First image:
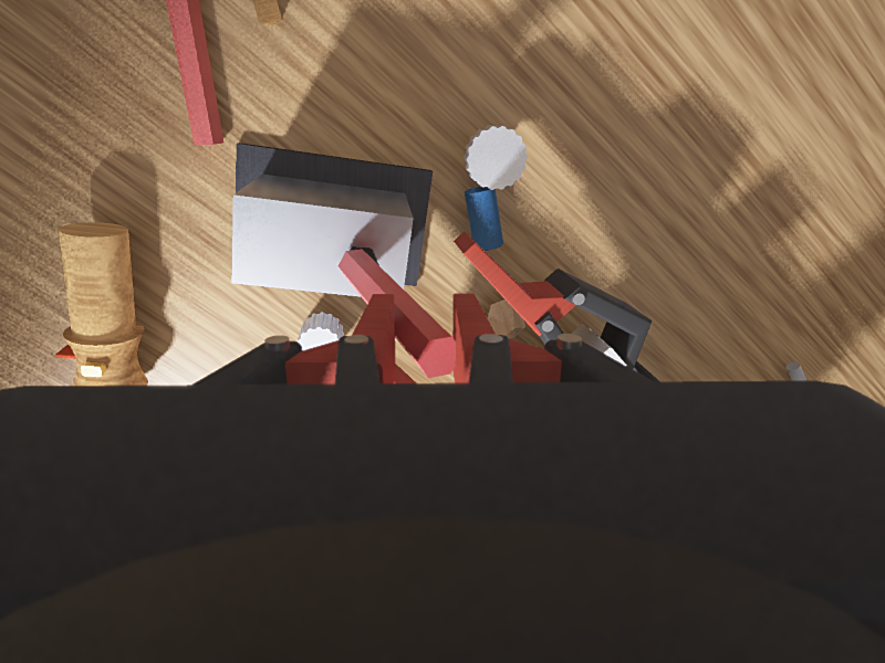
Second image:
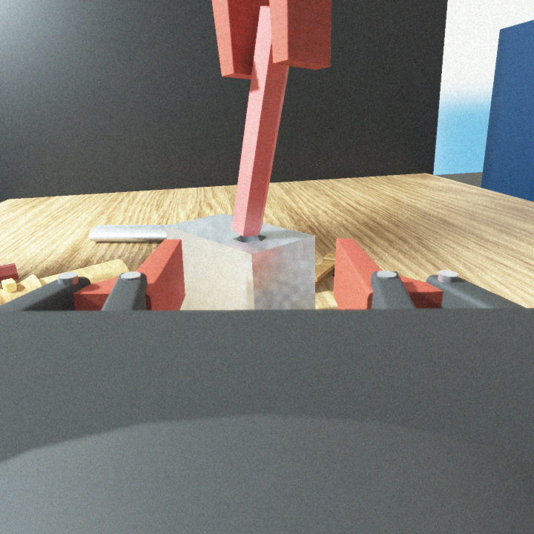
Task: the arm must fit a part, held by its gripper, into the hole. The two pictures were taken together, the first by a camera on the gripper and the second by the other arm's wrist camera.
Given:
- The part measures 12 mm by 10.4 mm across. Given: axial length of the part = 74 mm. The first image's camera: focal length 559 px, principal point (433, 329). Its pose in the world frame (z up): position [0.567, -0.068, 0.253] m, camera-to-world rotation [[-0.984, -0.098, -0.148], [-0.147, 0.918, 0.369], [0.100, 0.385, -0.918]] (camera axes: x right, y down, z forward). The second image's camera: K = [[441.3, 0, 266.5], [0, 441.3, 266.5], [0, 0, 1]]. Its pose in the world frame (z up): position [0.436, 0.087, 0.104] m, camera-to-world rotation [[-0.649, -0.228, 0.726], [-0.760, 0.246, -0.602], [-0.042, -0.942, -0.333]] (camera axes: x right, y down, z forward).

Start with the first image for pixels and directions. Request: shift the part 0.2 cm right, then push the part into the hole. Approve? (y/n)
No. Swing the part's tail end 18.0° left, pivoting on its tip. Turn it 8.0° clockwise, as seen from its tail end. Then make that move, and guide it straight in.
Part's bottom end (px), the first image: (354, 264)
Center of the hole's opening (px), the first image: (360, 262)
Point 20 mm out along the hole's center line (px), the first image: (359, 279)
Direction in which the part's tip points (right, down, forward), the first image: [-0.40, -0.40, 0.82]
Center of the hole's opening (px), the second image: (250, 237)
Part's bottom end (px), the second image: (246, 229)
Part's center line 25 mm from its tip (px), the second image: (256, 167)
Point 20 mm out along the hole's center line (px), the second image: (247, 185)
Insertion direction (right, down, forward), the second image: [0.04, 0.94, 0.33]
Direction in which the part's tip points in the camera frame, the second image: [-0.16, 0.82, 0.54]
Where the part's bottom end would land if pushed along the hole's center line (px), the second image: (247, 236)
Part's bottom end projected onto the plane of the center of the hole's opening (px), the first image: (354, 261)
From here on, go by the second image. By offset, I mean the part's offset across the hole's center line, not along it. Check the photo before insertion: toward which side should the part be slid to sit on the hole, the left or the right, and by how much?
The right, 1 mm
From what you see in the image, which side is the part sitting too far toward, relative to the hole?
The left
